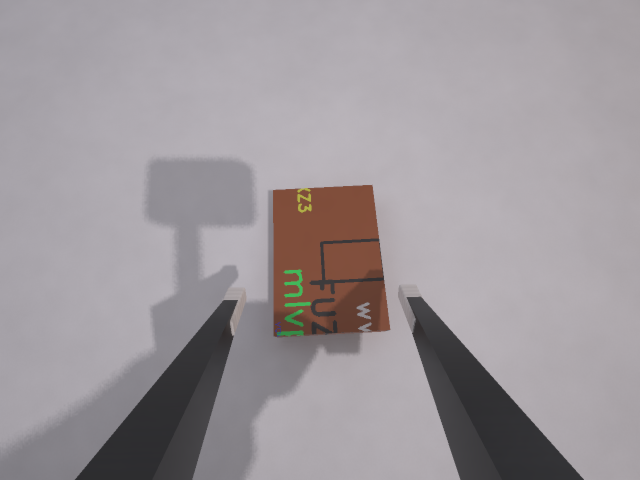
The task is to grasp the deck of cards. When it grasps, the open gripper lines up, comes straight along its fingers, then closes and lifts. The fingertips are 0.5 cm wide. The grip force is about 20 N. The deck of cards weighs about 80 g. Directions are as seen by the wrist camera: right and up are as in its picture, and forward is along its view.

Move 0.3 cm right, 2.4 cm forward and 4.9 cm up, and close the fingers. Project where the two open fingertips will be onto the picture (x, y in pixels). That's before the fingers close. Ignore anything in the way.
(261, 198) and (392, 196)

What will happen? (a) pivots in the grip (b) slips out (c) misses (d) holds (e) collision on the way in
c

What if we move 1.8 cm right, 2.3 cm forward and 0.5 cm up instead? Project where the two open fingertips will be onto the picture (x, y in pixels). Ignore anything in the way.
(288, 277) and (420, 275)

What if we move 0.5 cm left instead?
(236, 293) and (388, 290)

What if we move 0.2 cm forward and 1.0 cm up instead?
(246, 271) and (397, 268)

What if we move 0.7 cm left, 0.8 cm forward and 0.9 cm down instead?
(235, 308) and (379, 306)
